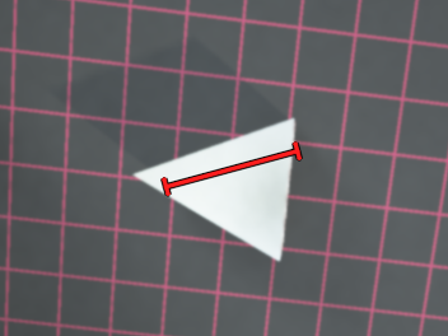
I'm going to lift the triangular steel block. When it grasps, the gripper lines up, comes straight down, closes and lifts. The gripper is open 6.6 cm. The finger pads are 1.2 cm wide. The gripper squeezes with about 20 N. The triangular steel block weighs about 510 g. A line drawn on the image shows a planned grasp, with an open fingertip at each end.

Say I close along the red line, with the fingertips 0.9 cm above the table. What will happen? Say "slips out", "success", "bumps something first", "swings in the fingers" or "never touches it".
bumps something first
